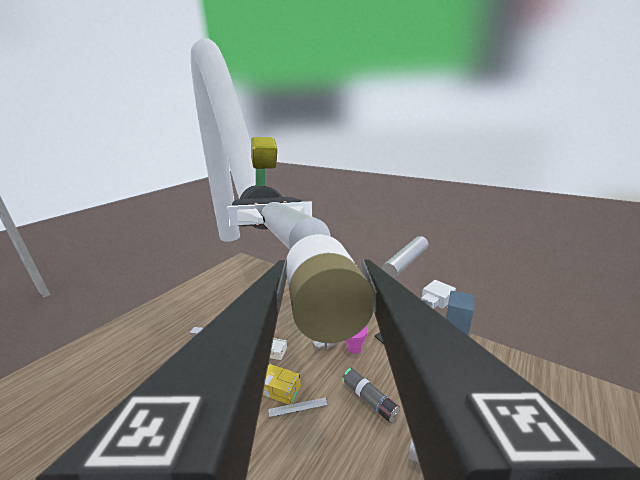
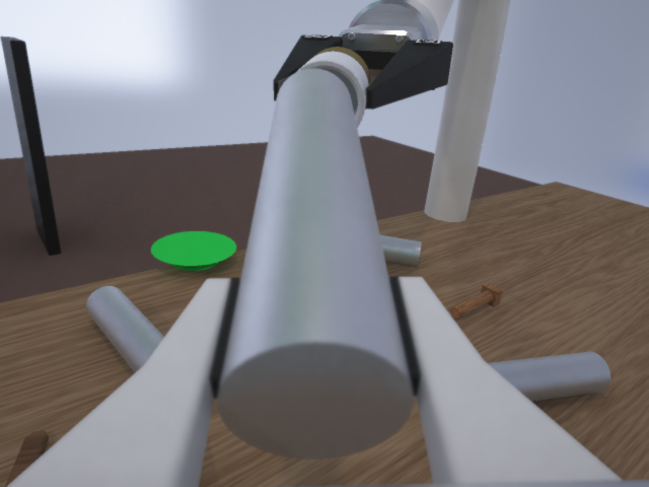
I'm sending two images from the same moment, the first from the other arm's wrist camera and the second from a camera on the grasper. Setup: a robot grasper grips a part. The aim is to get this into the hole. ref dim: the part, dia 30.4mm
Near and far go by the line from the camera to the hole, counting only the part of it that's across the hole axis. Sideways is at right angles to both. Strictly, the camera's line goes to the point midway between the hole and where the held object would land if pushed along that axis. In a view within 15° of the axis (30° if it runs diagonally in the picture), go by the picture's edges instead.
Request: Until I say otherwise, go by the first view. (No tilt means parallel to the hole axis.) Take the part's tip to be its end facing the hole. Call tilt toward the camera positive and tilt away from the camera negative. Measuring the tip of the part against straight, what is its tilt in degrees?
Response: +2°
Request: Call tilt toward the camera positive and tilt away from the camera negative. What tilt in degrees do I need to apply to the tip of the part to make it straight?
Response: -2°
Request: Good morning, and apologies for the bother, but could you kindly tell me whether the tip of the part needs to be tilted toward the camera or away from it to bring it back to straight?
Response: Away
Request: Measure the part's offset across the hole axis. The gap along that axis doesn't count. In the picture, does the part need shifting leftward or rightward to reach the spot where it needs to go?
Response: It needs shifting leftward.
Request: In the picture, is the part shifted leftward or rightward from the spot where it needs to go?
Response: It's shifted rightward.
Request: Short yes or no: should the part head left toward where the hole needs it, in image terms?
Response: Yes
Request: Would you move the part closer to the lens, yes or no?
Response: No
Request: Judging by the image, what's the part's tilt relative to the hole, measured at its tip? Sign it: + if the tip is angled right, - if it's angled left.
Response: 11°
